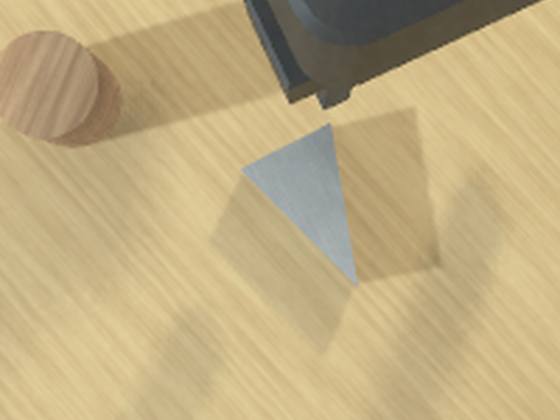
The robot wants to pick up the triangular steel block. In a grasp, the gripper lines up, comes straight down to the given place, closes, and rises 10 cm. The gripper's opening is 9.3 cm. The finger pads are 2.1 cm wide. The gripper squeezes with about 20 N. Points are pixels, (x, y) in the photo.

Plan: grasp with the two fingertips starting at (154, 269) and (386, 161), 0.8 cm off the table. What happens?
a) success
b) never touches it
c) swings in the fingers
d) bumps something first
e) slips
a
